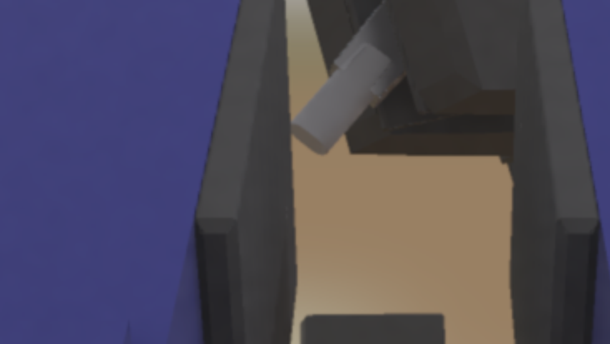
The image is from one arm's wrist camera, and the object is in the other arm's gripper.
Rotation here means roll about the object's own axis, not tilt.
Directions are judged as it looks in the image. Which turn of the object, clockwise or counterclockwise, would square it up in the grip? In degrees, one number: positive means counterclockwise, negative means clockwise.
-19
